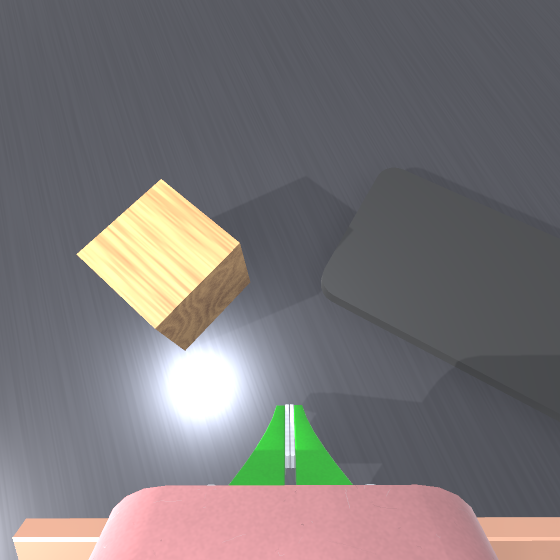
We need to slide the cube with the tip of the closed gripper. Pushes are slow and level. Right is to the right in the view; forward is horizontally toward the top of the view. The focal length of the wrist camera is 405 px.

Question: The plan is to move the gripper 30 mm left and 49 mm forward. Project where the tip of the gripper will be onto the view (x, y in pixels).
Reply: [215, 284]

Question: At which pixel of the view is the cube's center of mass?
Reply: [173, 269]

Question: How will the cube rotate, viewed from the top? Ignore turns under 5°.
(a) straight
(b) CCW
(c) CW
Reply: b
